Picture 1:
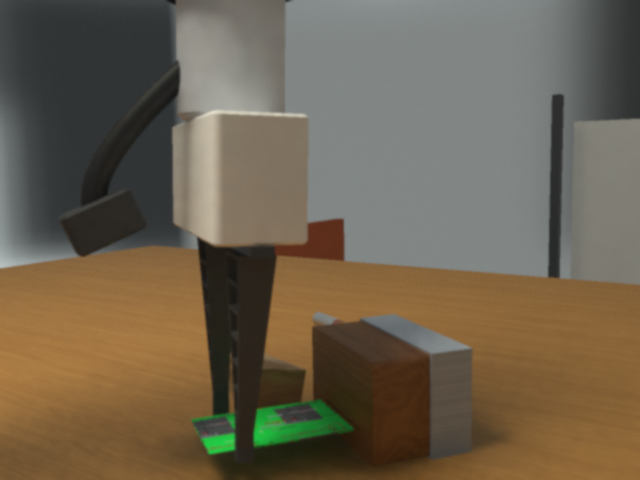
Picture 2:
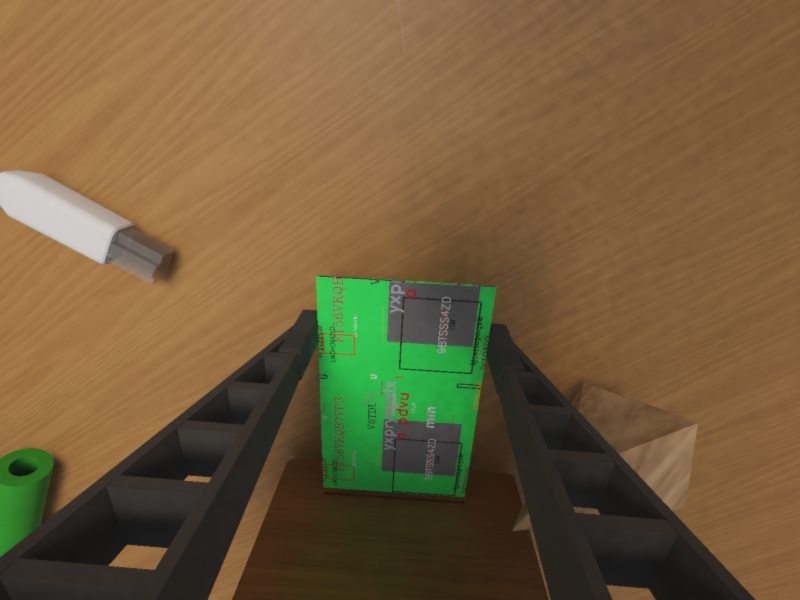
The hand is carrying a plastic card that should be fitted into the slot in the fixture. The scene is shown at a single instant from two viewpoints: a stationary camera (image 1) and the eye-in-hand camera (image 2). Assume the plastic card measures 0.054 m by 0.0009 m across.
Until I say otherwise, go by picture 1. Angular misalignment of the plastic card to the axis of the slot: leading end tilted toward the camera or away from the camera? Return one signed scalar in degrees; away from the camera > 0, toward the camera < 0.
0
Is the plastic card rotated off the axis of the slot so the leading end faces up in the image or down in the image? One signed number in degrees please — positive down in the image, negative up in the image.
0
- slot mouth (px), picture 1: (341, 413)
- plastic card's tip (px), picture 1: (336, 414)
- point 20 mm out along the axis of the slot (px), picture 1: (311, 418)
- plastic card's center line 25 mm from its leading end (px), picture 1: (298, 420)
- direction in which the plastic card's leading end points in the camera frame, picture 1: [0.93, -0.06, 0.36]
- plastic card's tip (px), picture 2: (393, 491)
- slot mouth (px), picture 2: (393, 497)
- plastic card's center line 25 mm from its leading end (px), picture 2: (396, 440)
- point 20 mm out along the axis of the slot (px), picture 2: (395, 457)
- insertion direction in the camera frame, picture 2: [-0.05, 0.92, 0.38]
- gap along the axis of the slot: 3 mm
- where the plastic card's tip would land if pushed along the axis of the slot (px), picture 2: (393, 497)
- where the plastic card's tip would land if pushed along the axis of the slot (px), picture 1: (341, 413)
